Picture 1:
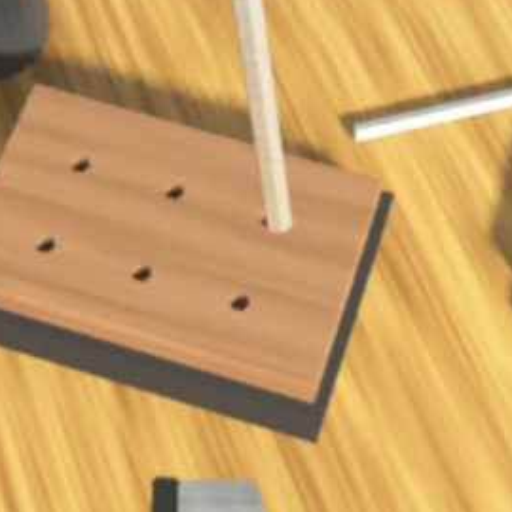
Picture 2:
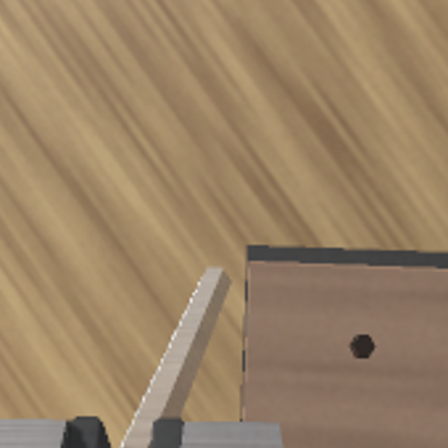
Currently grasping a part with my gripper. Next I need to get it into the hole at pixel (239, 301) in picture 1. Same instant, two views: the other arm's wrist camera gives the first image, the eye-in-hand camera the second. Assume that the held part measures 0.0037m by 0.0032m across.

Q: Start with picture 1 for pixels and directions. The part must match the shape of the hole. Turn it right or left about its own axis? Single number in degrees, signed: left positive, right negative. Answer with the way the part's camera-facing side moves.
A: 0
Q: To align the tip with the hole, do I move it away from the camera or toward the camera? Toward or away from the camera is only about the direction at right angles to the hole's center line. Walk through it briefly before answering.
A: Picture 1: tip at [279, 225], hole at [239, 301]
Picture 2: tip at [215, 281], hole at [362, 346]
Let g be the gap along the axis, d the offset away from picture 1's camera, and s the offset to the right in picture 1
s ≈ 5.3 mm
In picture 1 it looks 10.9 mm out along the axis: 0.46 g + 0.89 d - 0.03 s = 10.9
In picture 2 it looks -9.5 mm across the axis (down is positive): 1.0 d + 0.06 s = -9.5
Solving: g = 43.0 mm, d = -9.8 mm
=> away
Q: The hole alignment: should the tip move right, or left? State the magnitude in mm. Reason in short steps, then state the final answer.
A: Tip at [279, 225], hole at [239, 301]
Gap along the axis ≈ 43.2 mm
Pushed straight in, it lands at [264, 354]
Its miss has a component of 29.5 px right
Scale that way ≈ 5.62 px/mm
Offset = 29.5 / 5.62 = 5.2 mm
=> left, 5.2 mm
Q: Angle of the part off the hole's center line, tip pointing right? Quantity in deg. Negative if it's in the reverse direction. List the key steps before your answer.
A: Tip at [279, 225]
30 mm back along its center line: [251, 36]
If it were straight, that would be at [294, 88]
The difference has a component of 47.1 px left
At about 8.55 px/mm, that's 47.1 / 8.55 = 5.5 mm
Its rear end leans asin(5.5 / 30) = 11° that way, so its tip points right
=> +11
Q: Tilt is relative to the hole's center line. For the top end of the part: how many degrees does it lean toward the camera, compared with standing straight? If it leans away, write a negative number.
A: -16°
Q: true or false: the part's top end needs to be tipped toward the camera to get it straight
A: true
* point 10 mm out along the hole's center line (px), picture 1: [241, 274]
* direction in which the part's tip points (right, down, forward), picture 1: [0.15, 0.60, 0.78]
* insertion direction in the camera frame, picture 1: [-0.01, 0.35, 0.94]
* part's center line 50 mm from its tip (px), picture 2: [156, 419]
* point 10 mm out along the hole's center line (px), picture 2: [345, 348]
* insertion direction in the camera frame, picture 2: [0.23, -0.04, 0.97]
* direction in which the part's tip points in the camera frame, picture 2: [-0.01, -0.28, 0.96]
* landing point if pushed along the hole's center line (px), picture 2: [315, 286]
